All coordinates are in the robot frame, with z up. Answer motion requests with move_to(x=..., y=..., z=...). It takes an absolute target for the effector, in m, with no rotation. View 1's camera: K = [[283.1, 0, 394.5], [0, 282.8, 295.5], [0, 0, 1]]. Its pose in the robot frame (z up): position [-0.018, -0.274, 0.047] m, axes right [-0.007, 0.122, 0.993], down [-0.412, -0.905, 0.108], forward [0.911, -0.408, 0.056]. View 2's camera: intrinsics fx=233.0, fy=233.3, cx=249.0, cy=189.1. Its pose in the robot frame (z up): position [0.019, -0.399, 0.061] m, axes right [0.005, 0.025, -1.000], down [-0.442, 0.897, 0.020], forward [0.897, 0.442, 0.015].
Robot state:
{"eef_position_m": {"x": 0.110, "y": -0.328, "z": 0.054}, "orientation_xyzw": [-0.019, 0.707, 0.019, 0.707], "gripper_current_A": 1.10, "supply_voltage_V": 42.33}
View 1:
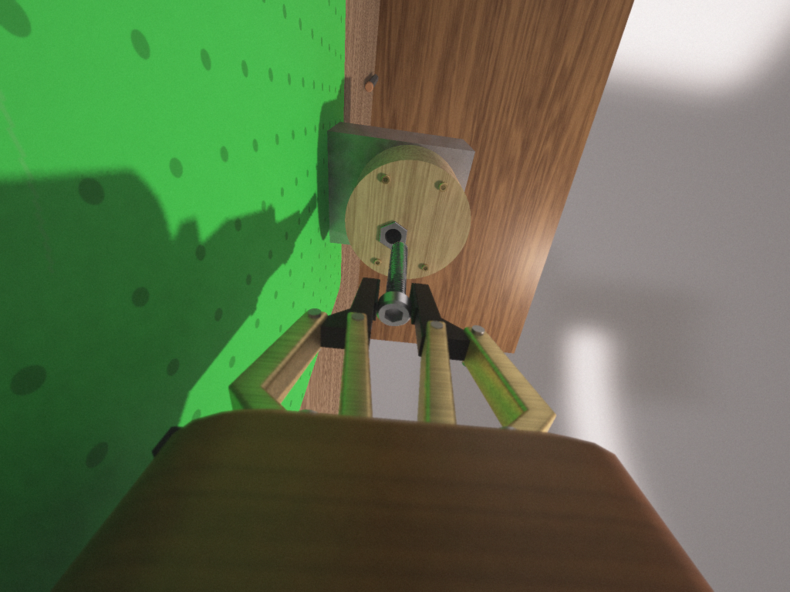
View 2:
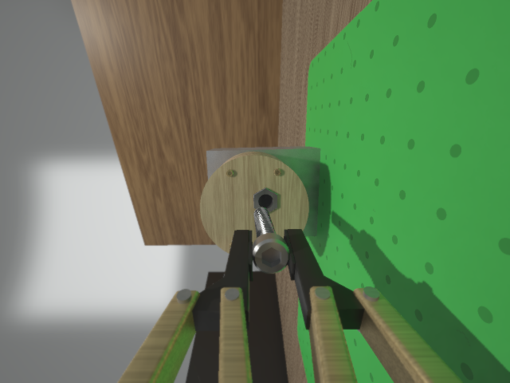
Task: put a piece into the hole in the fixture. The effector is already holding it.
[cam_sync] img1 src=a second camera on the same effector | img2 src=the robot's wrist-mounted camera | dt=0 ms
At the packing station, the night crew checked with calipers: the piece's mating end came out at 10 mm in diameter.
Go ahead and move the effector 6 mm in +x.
move_to(x=0.116, y=-0.328, z=0.054)
